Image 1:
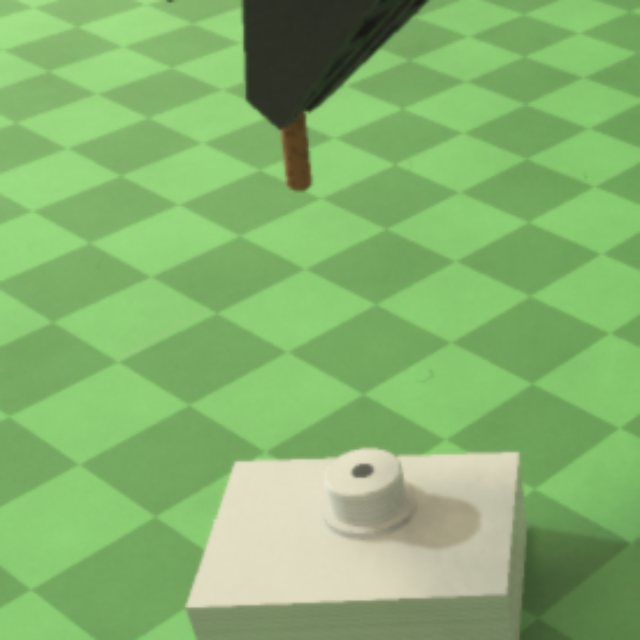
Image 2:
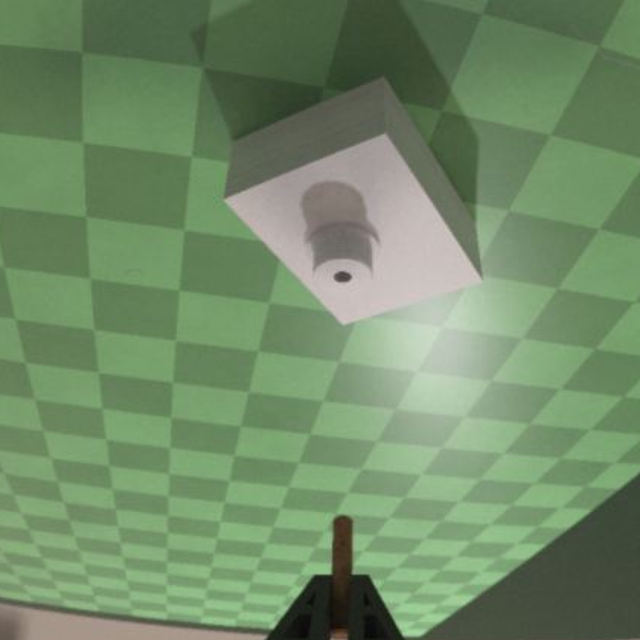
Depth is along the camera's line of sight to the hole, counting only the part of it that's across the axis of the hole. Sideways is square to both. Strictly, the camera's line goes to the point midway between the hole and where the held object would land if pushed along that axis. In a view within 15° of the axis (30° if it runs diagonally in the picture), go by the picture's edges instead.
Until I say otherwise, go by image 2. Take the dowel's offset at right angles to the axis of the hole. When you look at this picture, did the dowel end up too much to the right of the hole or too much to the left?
right
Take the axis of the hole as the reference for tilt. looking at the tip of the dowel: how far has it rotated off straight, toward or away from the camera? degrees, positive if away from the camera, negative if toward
+6.4°
